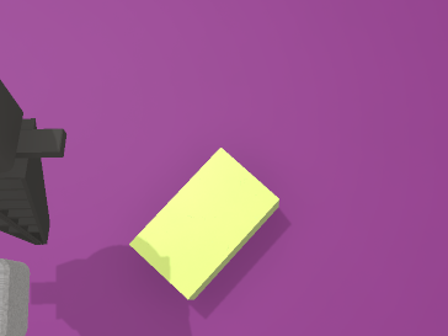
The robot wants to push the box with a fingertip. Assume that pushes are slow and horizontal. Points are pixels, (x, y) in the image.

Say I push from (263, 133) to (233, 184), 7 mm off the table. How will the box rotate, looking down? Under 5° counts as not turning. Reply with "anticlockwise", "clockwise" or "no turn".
no turn
